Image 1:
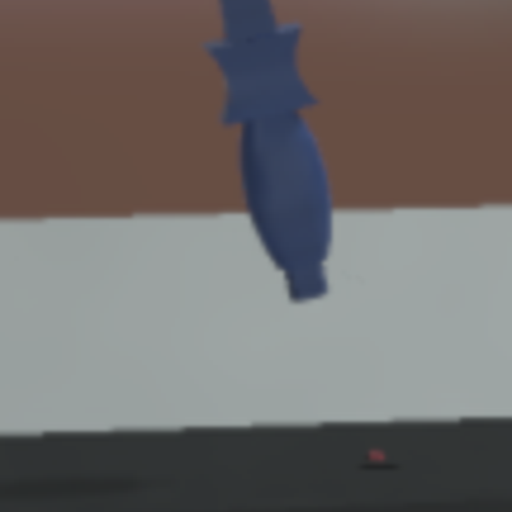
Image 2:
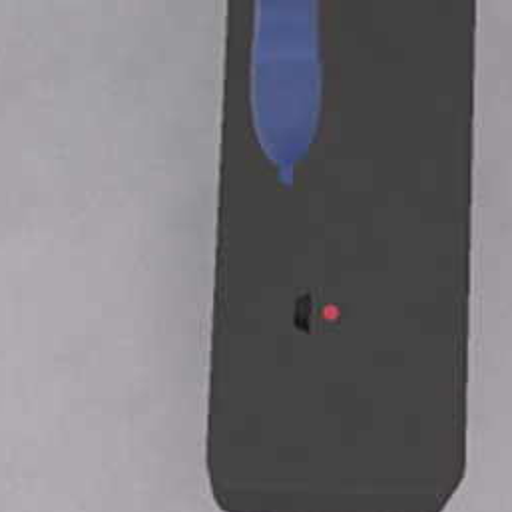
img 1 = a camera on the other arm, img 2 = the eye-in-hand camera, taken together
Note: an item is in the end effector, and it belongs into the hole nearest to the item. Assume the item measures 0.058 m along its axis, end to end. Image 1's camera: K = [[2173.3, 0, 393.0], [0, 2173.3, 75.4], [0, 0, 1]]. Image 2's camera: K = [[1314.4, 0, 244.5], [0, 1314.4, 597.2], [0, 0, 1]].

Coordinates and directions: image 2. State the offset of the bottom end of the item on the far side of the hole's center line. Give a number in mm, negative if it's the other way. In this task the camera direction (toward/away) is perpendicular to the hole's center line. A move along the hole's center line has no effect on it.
9.6

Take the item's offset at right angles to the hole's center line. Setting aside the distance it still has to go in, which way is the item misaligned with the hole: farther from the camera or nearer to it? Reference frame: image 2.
Farther

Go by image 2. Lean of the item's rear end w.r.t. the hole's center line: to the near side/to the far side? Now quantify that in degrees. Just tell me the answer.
13° to the far side

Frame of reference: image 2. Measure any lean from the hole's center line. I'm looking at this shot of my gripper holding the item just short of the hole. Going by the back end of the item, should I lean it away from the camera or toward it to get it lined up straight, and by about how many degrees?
Toward the camera, 13°

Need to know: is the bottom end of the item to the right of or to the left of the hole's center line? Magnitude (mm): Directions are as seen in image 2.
2.9 mm left

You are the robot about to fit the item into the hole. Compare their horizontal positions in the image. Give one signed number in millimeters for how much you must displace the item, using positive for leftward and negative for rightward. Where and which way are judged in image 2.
-2.9 mm

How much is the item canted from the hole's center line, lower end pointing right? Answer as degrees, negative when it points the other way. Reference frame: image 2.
1

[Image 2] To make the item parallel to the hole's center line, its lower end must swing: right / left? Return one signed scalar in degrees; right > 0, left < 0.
-1
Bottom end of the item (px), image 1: (310,298)
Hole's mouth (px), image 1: (380,466)
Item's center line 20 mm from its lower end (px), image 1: (277,148)
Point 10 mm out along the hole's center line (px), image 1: (380,392)
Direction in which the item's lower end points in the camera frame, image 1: [0.21, 0.96, 0.17]
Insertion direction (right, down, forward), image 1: [-0.01, 0.99, 0.11]
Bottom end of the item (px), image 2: (286,169)
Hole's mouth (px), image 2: (302,312)
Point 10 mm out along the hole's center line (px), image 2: (304,286)
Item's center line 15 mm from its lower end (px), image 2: (286,81)
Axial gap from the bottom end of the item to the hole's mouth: 23.5 mm
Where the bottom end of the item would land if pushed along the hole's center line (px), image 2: (284,244)
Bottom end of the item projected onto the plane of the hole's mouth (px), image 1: (309,475)

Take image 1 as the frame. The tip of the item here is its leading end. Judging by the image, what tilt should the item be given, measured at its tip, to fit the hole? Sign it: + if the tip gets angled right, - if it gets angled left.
-12°

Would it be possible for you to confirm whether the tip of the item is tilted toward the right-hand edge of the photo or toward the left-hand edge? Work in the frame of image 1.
It is tilted toward the right-hand edge.

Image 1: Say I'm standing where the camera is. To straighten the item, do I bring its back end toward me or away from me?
Away

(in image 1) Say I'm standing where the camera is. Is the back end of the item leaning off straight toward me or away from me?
Toward
